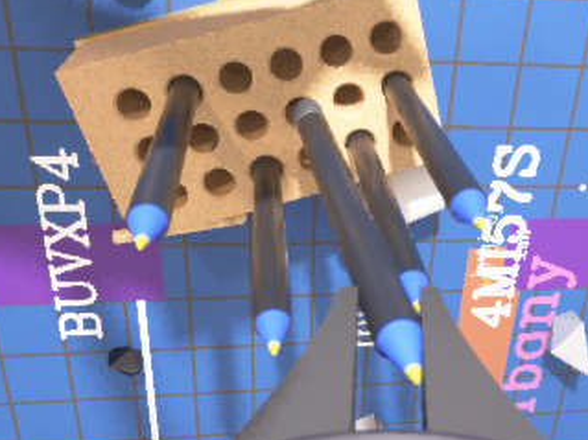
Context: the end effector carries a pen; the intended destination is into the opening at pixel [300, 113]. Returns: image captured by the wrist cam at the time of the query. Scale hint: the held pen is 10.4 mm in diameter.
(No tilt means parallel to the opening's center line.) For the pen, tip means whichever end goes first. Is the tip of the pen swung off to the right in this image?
No.

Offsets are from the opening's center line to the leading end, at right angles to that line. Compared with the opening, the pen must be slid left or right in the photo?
Left

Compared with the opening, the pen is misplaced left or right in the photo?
Right

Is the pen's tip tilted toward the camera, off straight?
Yes.

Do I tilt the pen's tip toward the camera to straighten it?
No.

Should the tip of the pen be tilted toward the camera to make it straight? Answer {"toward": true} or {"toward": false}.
{"toward": false}

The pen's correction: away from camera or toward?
Away from the camera.
